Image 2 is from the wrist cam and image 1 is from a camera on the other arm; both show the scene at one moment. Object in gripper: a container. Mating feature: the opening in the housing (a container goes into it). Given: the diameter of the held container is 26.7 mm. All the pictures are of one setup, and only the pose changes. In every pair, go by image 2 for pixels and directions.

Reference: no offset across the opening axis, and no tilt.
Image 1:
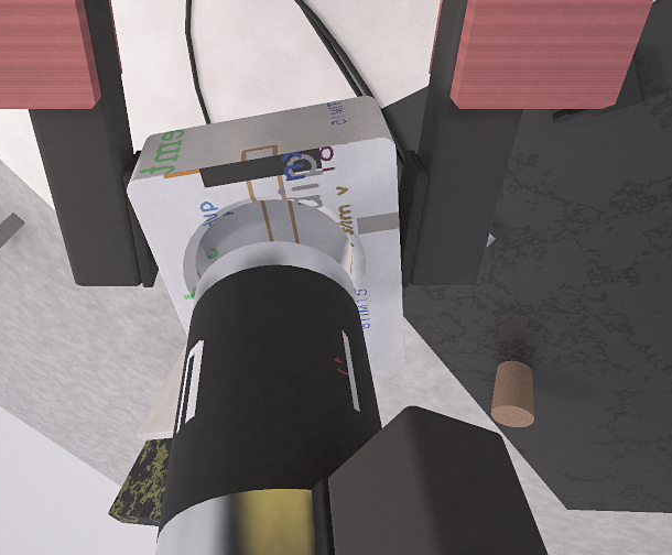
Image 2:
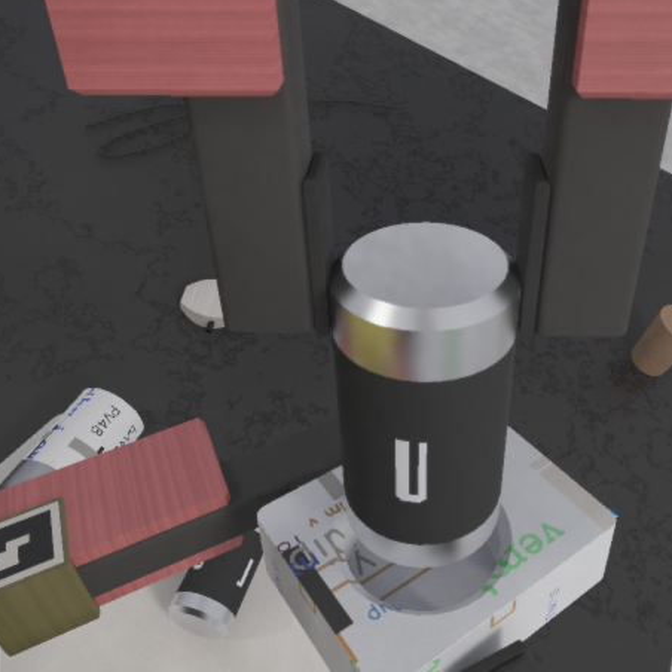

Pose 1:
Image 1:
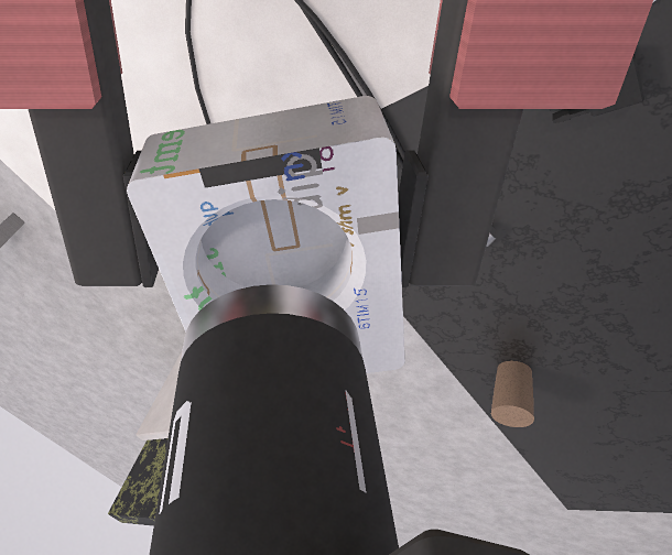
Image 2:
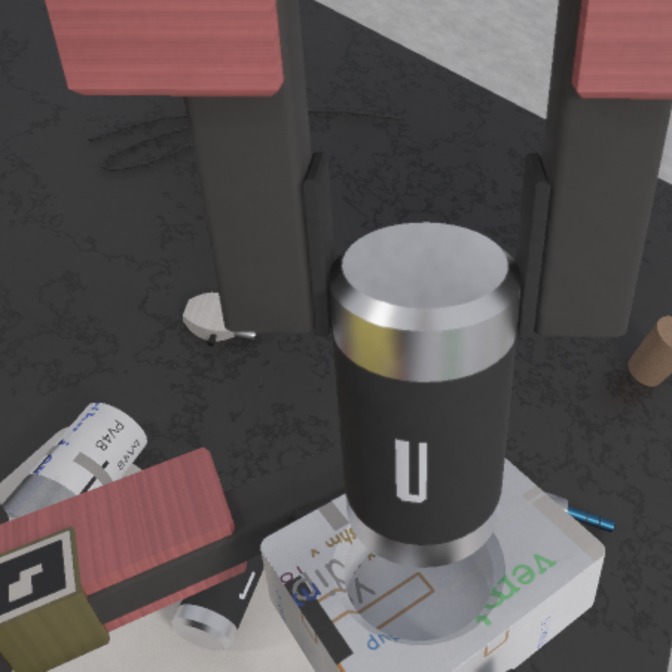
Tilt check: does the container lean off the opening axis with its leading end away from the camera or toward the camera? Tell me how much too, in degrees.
0 deg

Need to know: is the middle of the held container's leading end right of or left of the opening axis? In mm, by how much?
right, 0.6 mm
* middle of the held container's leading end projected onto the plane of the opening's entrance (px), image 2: (422, 564)
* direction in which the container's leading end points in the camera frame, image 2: [0.00, 0.84, 0.54]
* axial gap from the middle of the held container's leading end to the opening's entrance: 15.7 mm
